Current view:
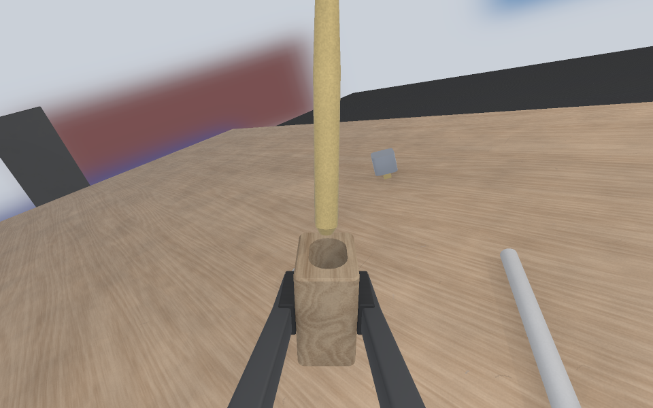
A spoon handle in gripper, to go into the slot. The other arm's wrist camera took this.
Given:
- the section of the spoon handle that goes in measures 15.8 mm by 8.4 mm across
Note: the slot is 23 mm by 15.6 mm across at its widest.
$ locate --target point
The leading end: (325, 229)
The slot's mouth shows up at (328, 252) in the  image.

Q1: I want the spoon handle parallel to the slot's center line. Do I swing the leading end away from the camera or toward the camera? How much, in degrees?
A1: Away, 3°

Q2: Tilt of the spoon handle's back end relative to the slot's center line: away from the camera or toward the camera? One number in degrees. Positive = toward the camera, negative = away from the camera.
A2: -3
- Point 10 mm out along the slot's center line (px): (328, 230)
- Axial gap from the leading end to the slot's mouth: 13.9 mm
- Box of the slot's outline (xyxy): [308, 238, 347, 268]

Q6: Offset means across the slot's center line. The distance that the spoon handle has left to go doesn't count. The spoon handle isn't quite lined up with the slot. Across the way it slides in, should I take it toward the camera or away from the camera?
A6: away
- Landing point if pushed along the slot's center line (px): (325, 260)
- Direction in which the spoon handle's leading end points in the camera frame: [0.00, 0.93, 0.36]
